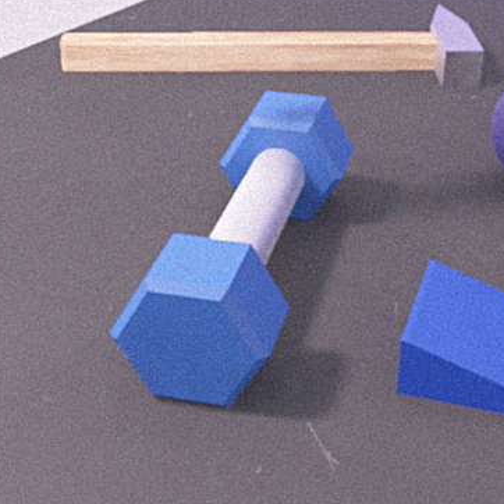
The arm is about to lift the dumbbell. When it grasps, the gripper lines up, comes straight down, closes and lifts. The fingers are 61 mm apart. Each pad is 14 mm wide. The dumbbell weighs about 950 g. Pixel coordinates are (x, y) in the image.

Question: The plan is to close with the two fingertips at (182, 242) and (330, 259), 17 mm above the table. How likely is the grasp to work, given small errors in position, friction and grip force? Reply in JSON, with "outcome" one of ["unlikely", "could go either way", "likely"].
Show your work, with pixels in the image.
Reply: Way in: clear.
The fingers overlap it by 19 mm from their tips.
Width at the pads: 23 mm
Once gripped, the pads press on it head-on.
Weight: about 950 g
Center of mass: (250, 227), 6 mm horizontally from the middle of where it's gripped
The pads can hold that.
Answer: {"outcome": "likely"}
